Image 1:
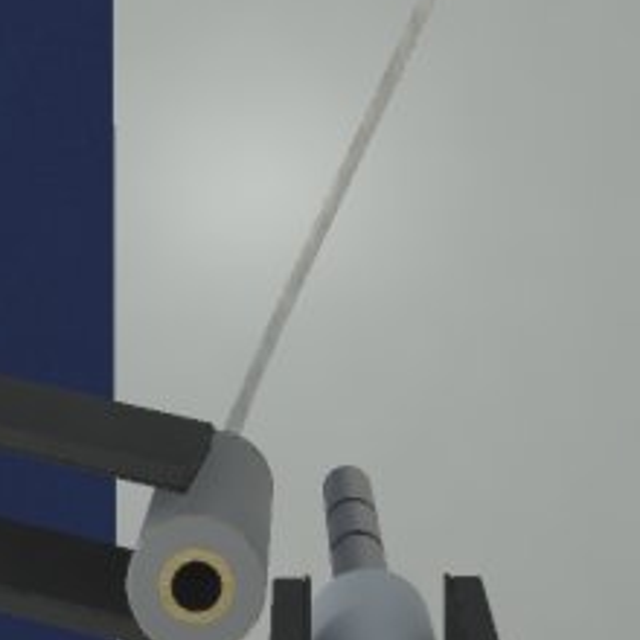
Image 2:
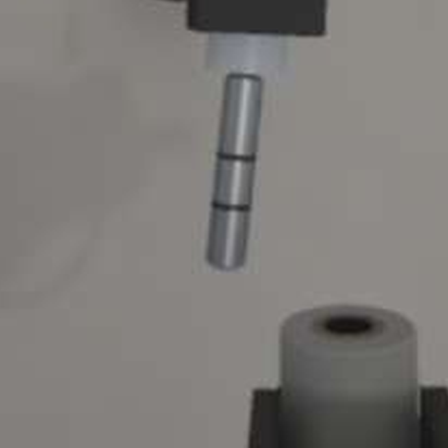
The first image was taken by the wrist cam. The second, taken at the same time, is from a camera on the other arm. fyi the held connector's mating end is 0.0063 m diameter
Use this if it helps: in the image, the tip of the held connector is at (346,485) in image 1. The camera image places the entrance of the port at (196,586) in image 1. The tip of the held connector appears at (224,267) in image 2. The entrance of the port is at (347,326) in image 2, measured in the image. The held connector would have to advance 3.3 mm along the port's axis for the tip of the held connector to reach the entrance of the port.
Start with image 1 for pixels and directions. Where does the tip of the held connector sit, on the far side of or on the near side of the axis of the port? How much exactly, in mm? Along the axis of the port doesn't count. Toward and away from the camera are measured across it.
16.0 mm to the near side
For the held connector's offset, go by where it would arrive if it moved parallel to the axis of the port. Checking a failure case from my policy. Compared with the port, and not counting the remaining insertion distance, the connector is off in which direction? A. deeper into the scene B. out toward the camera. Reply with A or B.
B
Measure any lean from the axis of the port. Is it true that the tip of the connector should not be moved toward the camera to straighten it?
Yes
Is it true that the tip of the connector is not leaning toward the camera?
No
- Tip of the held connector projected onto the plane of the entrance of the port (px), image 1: (345,475)
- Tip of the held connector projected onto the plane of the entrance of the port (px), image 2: (225,289)
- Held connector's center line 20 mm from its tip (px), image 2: (238,136)
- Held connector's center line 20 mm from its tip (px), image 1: (360,573)
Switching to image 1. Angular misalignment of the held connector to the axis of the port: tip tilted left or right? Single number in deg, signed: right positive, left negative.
-2.8
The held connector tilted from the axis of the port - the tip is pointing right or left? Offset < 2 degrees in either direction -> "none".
Left
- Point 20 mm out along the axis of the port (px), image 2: (345,176)
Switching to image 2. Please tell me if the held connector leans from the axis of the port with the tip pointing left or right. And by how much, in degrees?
6.2 degrees left
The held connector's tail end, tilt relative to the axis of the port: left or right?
Right
